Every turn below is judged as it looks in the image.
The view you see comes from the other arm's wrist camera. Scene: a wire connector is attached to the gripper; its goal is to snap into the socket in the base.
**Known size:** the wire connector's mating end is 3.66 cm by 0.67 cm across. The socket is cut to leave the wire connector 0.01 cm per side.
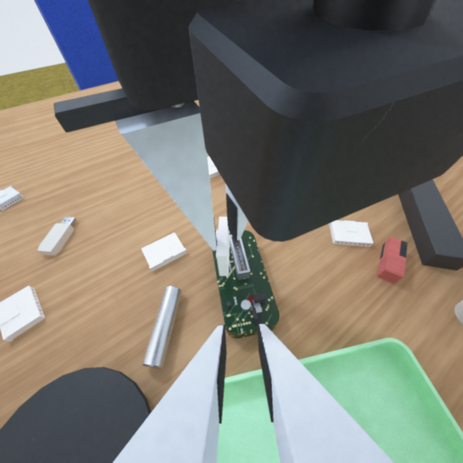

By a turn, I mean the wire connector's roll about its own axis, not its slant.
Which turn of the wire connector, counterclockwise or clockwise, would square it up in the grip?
Counterclockwise
